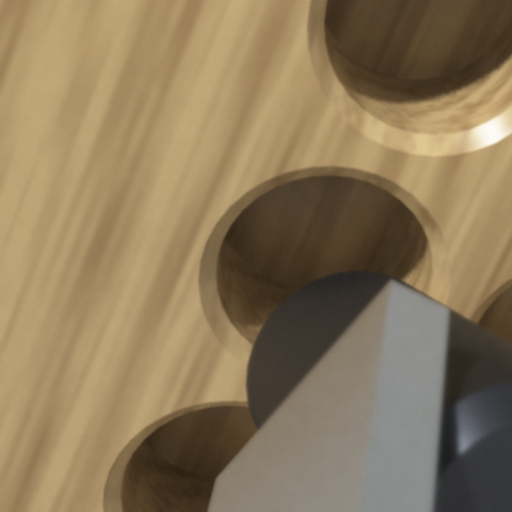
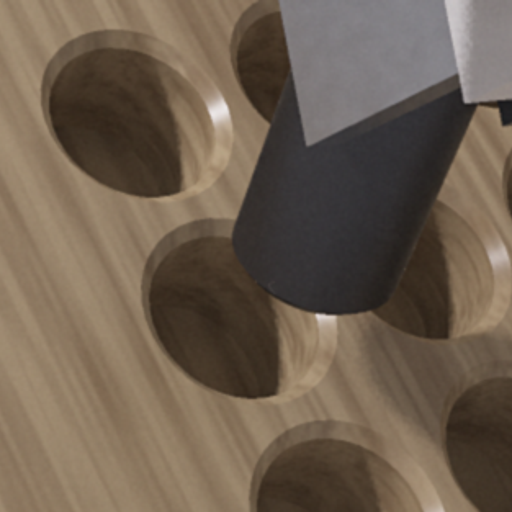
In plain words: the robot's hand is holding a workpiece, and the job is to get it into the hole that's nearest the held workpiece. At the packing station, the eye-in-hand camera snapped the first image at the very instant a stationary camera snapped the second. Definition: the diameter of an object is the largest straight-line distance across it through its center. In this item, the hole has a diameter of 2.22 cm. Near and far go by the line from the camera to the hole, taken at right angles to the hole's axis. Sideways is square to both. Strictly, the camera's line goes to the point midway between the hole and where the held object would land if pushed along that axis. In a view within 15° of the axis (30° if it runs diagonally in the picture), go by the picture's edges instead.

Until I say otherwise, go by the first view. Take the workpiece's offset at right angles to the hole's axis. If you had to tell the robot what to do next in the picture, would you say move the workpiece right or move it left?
I'd say move it left.
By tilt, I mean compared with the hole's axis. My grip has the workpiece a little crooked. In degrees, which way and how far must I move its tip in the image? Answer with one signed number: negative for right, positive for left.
-12°
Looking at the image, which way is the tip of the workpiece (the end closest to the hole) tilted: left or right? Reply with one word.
left
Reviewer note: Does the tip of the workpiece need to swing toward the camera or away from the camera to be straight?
The tip needs to swing 15° toward the camera.
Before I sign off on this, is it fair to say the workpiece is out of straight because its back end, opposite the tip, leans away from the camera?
No
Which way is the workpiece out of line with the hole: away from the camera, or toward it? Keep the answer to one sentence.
It is out of line away from the camera.
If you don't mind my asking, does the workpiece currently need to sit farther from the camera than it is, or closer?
closer
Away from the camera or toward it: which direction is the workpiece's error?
Away from the camera.
